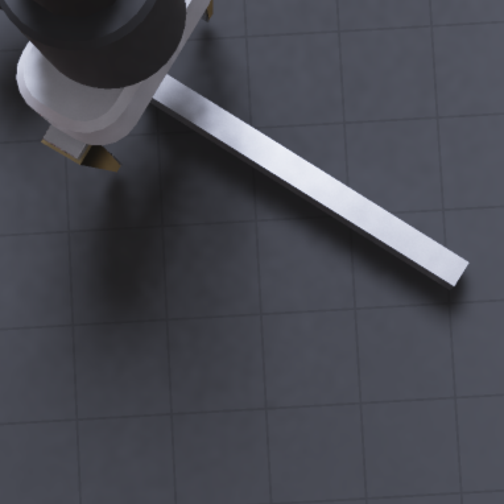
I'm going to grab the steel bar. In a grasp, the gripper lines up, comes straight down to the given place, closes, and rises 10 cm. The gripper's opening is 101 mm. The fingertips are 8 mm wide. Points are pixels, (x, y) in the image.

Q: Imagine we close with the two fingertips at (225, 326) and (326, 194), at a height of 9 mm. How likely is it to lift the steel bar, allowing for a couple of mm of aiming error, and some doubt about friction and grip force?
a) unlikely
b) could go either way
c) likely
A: a
